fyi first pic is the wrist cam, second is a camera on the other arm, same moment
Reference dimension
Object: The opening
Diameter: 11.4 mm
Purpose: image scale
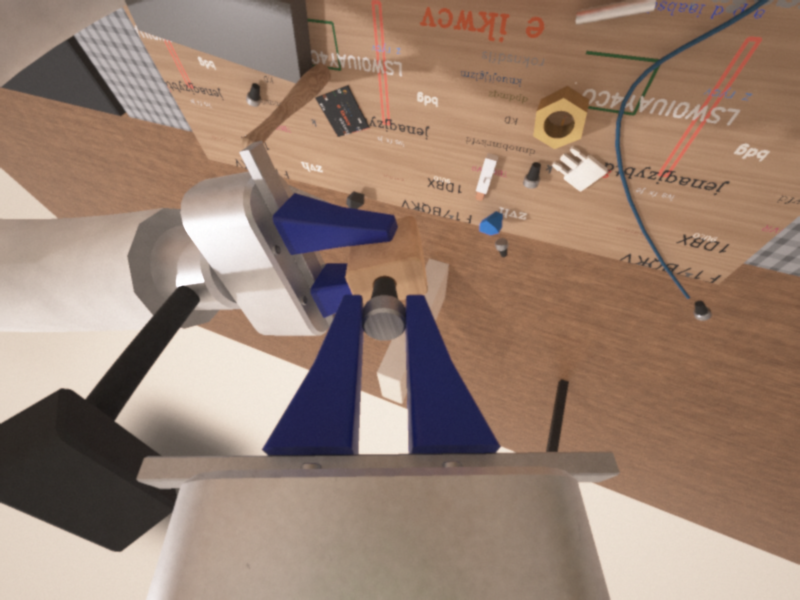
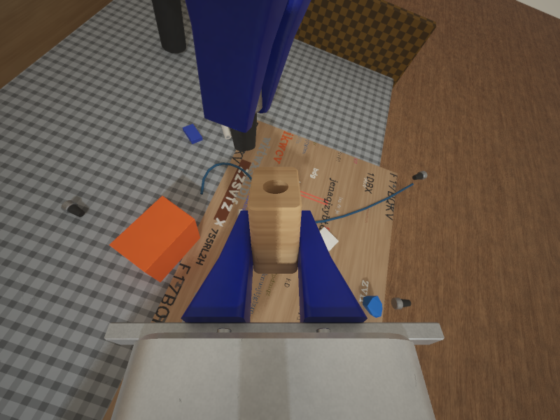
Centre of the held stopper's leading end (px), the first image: [384, 286]
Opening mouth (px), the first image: [384, 285]
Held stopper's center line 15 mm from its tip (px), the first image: [384, 310]
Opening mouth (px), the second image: [275, 186]
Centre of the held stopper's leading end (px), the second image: [244, 146]
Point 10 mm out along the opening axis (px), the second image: [275, 166]
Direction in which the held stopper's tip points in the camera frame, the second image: [0.00, 0.79, 0.61]
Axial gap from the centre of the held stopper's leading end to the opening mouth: 17.2 mm
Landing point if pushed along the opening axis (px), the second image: [248, 182]
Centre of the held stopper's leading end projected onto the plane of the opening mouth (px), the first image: [385, 261]
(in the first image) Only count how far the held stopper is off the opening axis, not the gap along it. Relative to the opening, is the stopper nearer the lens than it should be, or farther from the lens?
Nearer
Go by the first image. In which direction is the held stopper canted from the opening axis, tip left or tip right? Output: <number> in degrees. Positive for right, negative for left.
0
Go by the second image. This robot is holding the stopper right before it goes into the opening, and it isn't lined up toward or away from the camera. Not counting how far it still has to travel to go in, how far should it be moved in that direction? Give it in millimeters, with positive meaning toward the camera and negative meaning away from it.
+4.6 mm
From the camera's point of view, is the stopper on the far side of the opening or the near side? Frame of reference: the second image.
The far side
